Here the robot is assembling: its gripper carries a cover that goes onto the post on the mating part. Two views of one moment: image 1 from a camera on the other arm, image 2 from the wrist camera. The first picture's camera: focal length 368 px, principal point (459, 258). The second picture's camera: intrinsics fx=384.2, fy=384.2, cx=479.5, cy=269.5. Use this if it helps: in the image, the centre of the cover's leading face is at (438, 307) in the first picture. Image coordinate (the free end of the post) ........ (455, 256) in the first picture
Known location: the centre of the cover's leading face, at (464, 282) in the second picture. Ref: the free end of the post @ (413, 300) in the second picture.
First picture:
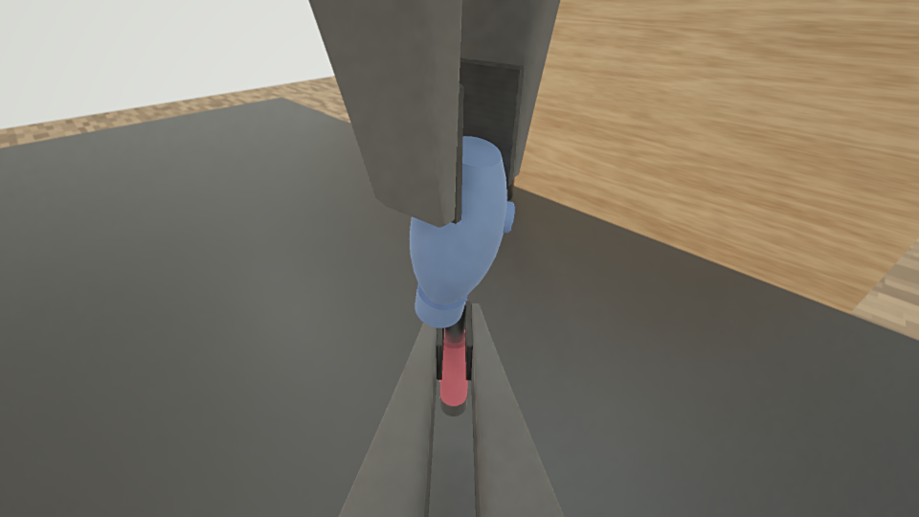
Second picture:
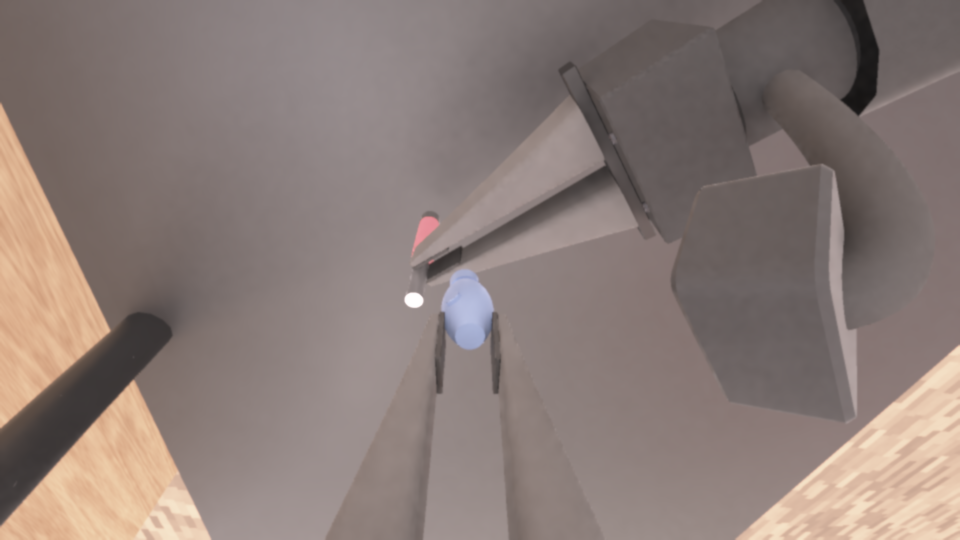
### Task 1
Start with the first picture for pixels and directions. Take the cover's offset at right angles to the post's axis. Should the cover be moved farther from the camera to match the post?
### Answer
Yes
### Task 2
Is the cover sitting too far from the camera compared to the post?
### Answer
No
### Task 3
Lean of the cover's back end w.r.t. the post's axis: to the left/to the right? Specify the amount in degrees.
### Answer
Right, 8.5°
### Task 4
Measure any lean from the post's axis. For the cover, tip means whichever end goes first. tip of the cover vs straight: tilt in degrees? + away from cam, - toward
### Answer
+10.4°
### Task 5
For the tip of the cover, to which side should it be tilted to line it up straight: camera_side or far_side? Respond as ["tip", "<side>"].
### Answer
["tip", "camera_side"]
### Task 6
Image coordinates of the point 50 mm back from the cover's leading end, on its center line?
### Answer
(474, 151)
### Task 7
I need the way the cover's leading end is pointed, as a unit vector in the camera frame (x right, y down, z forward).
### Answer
[-0.17, 0.67, 0.72]
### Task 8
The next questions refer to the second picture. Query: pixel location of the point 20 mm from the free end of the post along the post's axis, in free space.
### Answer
(408, 327)
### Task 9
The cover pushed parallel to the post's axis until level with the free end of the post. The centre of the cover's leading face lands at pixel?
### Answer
(464, 280)
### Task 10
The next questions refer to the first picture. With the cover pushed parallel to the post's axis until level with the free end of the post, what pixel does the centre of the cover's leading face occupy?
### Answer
(438, 312)
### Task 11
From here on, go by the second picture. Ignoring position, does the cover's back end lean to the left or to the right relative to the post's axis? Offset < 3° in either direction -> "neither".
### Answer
neither
